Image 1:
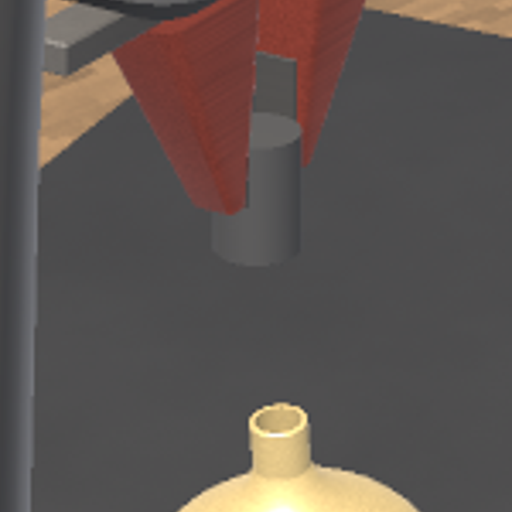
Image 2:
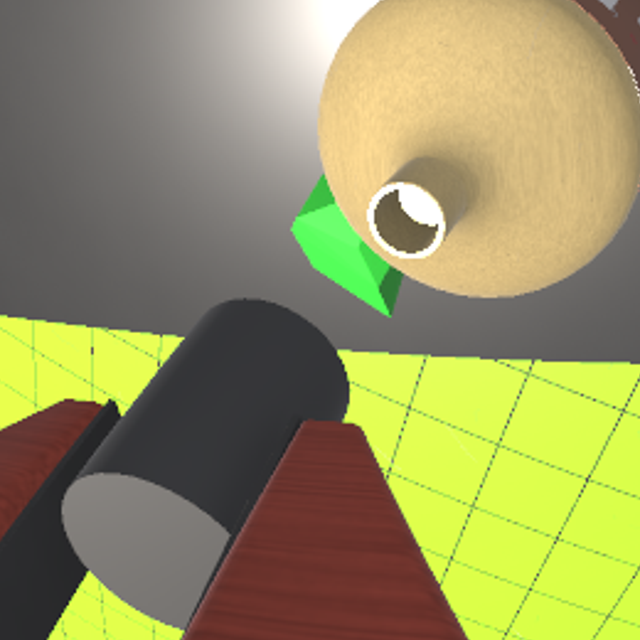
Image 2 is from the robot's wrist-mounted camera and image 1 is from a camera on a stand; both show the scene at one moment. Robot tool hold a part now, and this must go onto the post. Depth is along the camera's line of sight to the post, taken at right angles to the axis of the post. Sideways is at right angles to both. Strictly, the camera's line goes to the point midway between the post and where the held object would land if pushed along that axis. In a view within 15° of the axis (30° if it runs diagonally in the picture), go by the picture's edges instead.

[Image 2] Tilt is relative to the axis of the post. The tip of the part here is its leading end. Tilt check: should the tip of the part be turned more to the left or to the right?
right

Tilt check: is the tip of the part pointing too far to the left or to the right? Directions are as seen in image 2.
left

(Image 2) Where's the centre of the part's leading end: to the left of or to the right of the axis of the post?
left

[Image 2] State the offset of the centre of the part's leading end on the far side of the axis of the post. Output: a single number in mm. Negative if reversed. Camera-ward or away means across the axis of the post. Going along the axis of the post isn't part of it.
-0.6

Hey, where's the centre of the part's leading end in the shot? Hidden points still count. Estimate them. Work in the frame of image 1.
[257, 248]

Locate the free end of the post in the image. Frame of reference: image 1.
[278, 419]

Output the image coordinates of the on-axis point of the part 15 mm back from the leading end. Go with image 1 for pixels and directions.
[257, 175]

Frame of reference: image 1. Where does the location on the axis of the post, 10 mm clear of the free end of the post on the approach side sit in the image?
[274, 376]

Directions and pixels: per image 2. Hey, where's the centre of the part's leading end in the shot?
[268, 373]

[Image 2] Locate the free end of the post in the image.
[405, 221]

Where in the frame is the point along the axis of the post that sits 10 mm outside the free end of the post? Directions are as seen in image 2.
[378, 254]

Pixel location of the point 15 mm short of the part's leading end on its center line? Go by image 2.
[205, 479]

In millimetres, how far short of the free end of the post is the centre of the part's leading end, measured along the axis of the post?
38.2 mm

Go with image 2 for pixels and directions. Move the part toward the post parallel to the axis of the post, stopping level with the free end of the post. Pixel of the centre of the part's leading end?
[403, 215]

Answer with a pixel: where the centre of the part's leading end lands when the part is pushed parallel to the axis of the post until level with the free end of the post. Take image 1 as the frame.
[273, 419]
